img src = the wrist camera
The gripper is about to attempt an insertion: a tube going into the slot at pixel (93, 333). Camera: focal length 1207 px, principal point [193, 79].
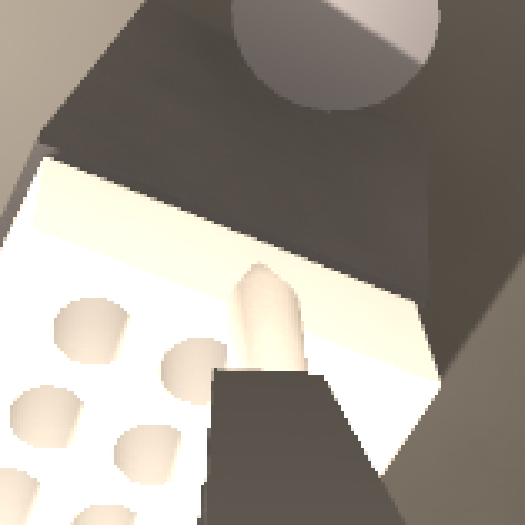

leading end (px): [258, 270]
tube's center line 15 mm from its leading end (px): [263, 323]
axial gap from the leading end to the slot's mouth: 0.2 mm
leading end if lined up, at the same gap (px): [93, 334]
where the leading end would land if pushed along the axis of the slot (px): [258, 270]
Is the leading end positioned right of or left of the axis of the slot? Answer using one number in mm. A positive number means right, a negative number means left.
28.2
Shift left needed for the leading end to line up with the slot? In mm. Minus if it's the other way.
28.2
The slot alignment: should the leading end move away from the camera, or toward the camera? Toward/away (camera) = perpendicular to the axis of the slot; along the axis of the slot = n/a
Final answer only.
away
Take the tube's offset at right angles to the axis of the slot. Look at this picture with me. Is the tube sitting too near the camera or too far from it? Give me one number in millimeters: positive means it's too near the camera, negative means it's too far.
+12.5 mm
